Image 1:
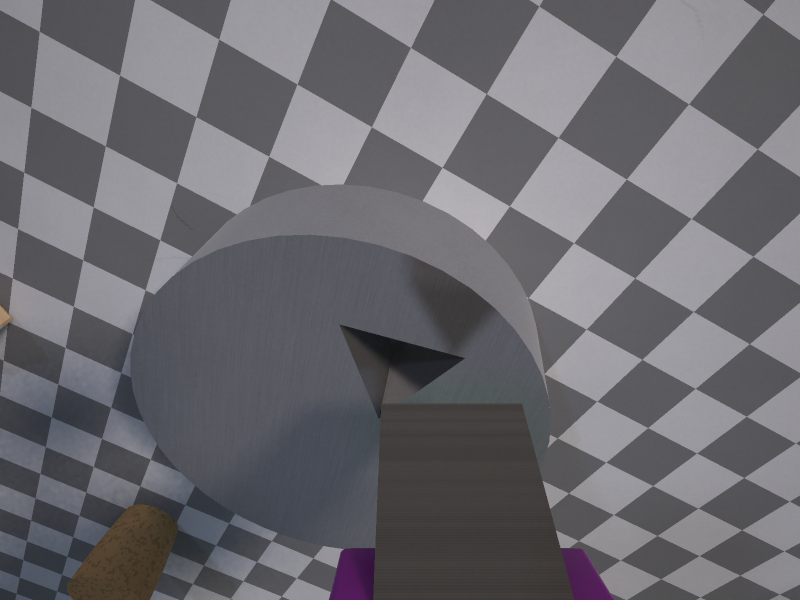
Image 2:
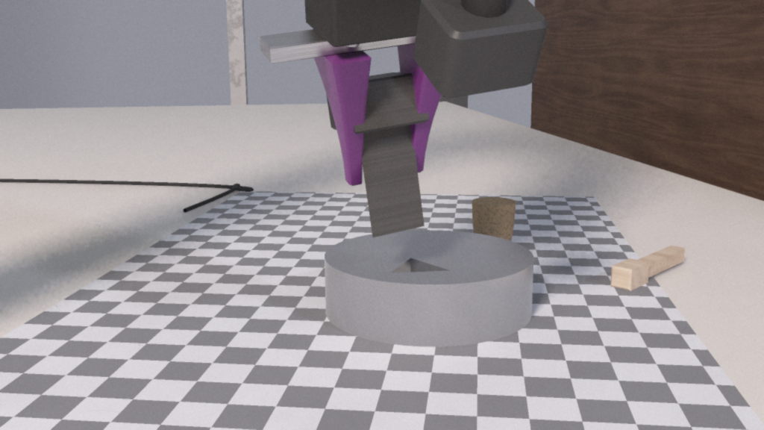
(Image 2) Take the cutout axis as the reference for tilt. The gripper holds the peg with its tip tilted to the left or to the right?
The tip is tilted to the right.
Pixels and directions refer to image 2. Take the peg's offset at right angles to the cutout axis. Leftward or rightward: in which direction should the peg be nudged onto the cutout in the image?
Rightward
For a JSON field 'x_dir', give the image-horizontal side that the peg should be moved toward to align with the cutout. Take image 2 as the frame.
right
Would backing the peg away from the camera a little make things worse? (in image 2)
No
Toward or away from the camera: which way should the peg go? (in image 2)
Away from the camera
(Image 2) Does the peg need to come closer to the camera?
No.
